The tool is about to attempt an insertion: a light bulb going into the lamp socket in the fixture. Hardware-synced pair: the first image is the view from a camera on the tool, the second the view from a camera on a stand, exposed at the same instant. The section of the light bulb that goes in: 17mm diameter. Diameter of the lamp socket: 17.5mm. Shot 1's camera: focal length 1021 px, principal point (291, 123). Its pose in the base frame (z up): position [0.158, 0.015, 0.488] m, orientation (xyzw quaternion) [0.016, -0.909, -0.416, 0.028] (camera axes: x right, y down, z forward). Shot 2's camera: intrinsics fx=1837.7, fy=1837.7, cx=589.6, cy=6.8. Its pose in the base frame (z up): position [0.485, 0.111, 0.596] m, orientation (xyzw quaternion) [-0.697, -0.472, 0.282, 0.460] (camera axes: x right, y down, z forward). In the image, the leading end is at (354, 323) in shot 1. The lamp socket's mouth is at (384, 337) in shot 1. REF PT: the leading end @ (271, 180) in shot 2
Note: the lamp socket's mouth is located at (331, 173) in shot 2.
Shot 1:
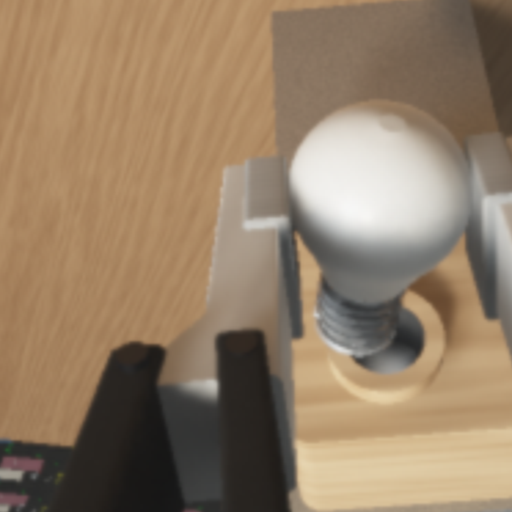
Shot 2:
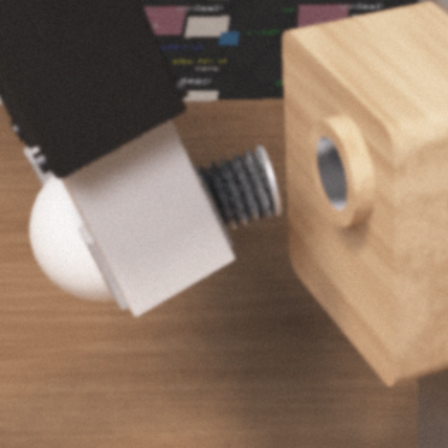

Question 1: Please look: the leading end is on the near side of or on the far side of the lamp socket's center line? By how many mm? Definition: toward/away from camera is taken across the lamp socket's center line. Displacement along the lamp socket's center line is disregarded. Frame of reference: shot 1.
6 mm to the near side
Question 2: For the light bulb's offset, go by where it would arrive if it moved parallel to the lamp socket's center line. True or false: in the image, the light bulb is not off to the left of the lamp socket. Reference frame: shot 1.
False
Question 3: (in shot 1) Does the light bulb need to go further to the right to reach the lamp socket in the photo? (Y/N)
Y
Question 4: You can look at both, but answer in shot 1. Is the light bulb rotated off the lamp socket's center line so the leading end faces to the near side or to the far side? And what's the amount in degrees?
9° to the near side
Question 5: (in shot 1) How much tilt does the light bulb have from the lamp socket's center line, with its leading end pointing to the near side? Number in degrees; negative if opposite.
9
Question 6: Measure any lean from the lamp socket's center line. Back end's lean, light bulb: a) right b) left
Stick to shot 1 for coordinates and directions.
a
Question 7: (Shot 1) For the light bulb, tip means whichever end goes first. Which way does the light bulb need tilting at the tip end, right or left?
Right
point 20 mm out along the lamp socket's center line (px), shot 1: (382, 288)
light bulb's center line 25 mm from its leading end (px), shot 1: (370, 238)
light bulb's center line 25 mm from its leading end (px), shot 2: (161, 211)
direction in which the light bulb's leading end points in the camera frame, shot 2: [0.93, -0.25, 0.28]
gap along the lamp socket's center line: 17 mm
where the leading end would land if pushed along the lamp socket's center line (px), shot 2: (342, 162)
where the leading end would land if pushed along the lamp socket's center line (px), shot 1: (358, 364)
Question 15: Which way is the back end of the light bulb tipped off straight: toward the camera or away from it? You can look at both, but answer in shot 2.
The back end is tipped away from the camera.
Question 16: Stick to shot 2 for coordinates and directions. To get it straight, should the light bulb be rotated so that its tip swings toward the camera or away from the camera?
Away from the camera
